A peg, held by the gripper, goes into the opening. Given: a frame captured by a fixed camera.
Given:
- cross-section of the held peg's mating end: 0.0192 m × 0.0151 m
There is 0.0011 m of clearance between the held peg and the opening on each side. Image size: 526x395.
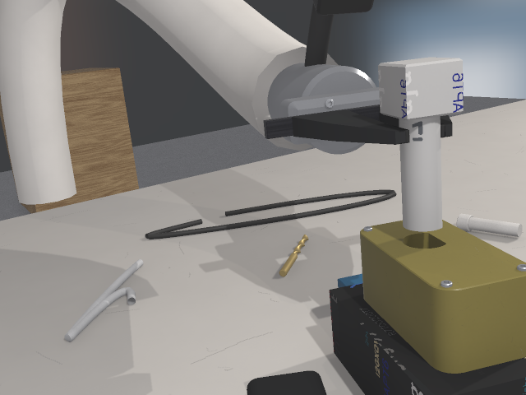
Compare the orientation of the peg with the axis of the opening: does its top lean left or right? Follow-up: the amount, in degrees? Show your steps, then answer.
Tip at (423, 224)
50 mm back along its center line: (420, 120)
If it were straight, that would be at (420, 120)
The difference has a component of 0.0 px left
At about 2.27 px/mm, that's 0.0 / 2.27 = 0.0 mm
Its top leans asin(0.0 / 50) = 0° that way
Answer: 0 degrees
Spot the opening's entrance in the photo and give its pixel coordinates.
(425, 240)
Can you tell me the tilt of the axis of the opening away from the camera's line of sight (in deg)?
69
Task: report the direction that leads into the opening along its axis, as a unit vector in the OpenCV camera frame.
[0.10, 0.96, 0.27]
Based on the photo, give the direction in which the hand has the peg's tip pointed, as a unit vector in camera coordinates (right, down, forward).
[0.10, 0.96, 0.27]
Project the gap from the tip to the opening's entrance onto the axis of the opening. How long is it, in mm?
7.7 mm
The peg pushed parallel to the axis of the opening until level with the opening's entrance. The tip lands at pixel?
(423, 240)
